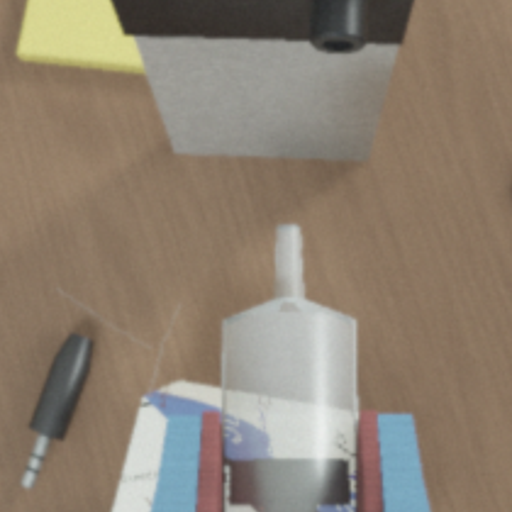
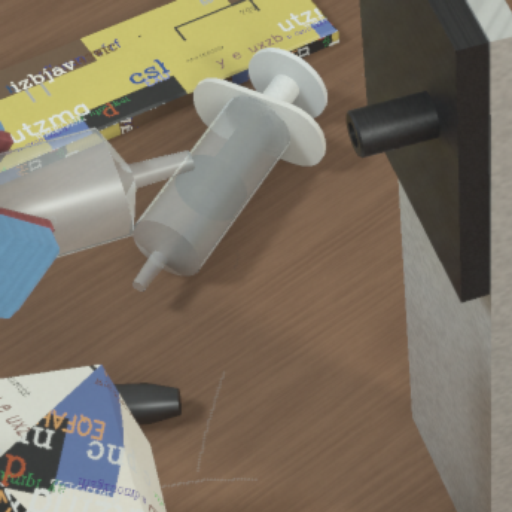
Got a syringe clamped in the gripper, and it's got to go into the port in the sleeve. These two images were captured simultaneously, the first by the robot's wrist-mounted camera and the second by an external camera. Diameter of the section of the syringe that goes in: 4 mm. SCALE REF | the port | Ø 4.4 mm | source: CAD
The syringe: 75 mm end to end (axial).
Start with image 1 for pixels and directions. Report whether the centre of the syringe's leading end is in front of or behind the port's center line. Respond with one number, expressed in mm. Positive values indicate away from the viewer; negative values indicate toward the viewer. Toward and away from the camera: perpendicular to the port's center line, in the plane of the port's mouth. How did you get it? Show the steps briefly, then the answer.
Image 1: leading end at (288, 227), port at (338, 45)
Image 2: leading end at (191, 159), port at (353, 135)
Let g be the gap along the axis, d the offset away from image 1's camera, and s the offset to the right in image 1
s ≈ -6.0 mm
In image 1 it looks 24.8 mm out along the axis: 0.94 g + 0.35 d + 0.01 s = 24.8
In image 2 it looks -2.7 mm across the axis (down is positive): 0.69 d + 0.72 s = -2.7
Solving: g = 25.6 mm, d = 2.3 mm
Final answer: 2.3
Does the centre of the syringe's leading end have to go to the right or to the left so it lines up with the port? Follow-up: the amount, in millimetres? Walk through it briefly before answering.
Leading end at (288, 227), port at (338, 45)
Gap along the axis ≈ 25.7 mm
Pushed straight in, it lands at (295, 49)
Its miss has a component of 42.8 px to the left
Scale that way ≈ 7.15 px/mm
Offset = 42.8 / 7.15 = 6.0 mm
Final answer: 6.0 mm right
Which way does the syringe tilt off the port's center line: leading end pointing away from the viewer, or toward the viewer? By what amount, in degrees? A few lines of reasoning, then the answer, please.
If it were straight, the syringe would be seen about 79° from end-on
It's seen about 77° from end-on
Its rear end leans 79 - 77 = 2° toward the viewer, so its leading end points away from the viewer
Final answer: 2° away
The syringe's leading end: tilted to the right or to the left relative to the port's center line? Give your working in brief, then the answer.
Leading end at (288, 227)
30 mm back along its center line: (289, 449)
If it were straight, that would be at (278, 449)
The difference has a component of 11.0 px to the right
At about 7.55 px/mm, that's 11.0 / 7.55 = 1.5 mm
Its rear end leans asin(1.5 / 30) = 3° that way, so its leading end points to the left
Final answer: Left
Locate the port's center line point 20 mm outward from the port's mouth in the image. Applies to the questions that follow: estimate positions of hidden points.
(334, 184)
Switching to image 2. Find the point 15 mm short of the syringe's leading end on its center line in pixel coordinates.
(100, 185)
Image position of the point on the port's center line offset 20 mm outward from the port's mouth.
(234, 166)
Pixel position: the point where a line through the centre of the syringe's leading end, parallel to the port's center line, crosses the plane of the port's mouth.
(341, 120)
